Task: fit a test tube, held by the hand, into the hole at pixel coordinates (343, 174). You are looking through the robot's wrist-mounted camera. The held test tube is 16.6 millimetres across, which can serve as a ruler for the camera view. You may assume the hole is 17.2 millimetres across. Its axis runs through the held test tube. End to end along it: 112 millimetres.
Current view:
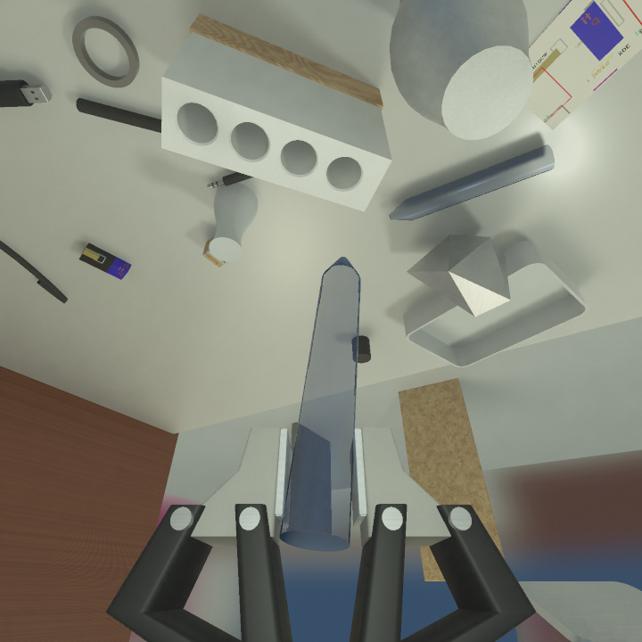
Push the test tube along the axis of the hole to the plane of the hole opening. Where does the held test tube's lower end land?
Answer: [340, 201]

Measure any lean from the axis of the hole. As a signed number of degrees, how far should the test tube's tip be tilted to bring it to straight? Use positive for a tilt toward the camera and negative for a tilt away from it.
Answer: +8°

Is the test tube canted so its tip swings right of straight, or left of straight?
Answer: Right

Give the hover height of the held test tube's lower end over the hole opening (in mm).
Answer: 44 mm

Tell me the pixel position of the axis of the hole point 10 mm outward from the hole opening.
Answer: [344, 186]

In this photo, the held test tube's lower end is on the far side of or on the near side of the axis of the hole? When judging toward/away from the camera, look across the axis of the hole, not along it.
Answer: far side

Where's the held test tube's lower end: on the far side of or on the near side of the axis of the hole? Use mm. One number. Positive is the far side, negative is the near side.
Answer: +15

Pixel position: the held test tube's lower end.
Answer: [343, 260]

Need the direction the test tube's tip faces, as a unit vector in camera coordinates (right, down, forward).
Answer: [0.10, -0.70, 0.70]

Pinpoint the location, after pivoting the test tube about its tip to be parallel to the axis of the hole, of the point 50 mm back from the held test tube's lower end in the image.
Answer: [348, 355]

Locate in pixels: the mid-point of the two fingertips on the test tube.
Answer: [321, 440]
